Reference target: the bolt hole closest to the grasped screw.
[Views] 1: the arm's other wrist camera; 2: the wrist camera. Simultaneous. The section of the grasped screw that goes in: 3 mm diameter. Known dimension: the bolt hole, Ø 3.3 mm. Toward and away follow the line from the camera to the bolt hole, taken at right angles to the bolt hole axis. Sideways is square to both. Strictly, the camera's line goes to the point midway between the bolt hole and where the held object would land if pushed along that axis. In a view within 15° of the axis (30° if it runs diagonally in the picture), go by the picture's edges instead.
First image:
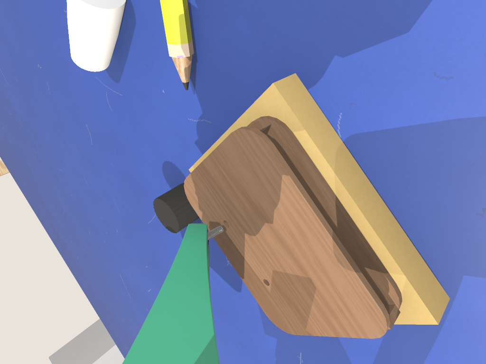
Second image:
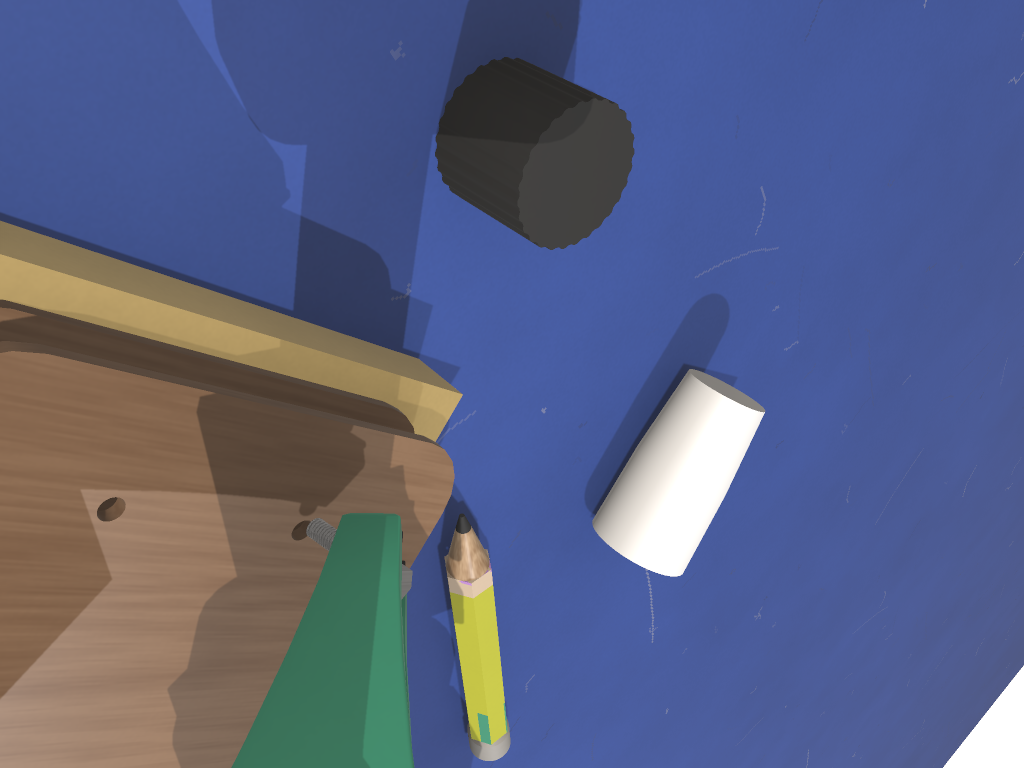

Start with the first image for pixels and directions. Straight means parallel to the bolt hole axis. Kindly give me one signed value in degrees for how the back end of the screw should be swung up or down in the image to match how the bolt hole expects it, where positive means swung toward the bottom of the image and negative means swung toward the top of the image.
+7.4°
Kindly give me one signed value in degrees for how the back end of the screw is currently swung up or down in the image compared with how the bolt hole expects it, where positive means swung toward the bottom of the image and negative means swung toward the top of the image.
-7.4°
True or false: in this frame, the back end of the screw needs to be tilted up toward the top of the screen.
False
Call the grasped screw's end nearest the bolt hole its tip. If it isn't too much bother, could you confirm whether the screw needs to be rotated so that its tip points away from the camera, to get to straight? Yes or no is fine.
Yes
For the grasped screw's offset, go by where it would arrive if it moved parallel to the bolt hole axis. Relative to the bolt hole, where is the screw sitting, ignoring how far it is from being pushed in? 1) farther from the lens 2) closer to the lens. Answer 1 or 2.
1
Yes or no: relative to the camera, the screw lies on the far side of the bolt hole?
Yes
